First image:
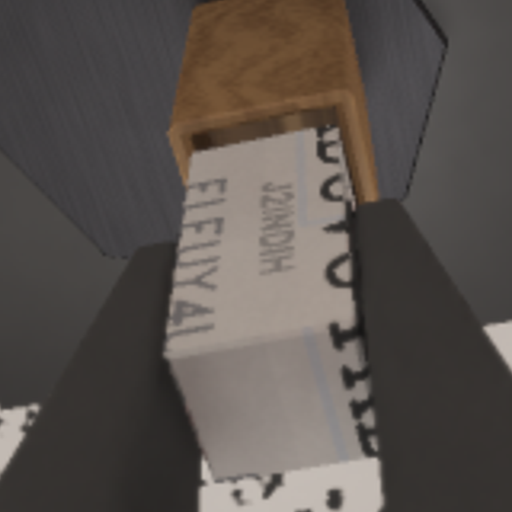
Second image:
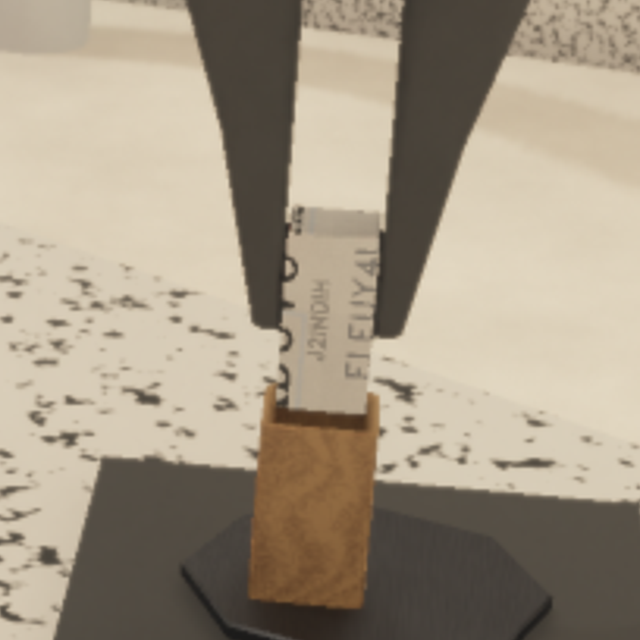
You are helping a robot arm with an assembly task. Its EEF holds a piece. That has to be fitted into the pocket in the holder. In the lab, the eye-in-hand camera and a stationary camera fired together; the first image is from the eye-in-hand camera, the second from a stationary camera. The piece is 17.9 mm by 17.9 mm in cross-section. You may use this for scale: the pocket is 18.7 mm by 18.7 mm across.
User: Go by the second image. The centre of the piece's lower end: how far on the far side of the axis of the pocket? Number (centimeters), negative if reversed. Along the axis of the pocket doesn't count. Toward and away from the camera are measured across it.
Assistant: -0.03
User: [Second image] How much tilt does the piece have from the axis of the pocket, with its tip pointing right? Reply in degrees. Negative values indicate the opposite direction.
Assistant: 0
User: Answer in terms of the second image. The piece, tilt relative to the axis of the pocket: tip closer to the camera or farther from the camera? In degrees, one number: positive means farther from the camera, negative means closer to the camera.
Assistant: 0
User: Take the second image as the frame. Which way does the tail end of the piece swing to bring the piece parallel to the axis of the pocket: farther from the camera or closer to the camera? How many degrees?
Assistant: 0°
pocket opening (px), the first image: x=279, y=187
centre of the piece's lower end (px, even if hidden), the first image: x=280, y=196
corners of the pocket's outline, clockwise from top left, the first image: x=189, y=139, x=336, y=109, x=364, y=232, x=227, y=258
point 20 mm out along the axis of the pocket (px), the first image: x=278, y=282
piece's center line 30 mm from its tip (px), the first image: x=280, y=358
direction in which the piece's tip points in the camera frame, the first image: [0.00, -0.53, 0.85]
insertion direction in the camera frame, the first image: [0.01, -0.53, 0.85]
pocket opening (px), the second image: x=321, y=408
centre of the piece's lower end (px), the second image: x=321, y=396
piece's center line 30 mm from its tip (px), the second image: x=332, y=255
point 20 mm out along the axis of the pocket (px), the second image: x=329, y=316
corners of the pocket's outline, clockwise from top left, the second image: x=277, y=387, x=368, y=395, x=366, y=429, x=273, y=421
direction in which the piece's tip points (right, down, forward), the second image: [-0.04, 0.94, 0.33]
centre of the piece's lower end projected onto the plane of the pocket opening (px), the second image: x=320, y=408
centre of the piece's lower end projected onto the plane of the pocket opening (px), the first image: x=280, y=185
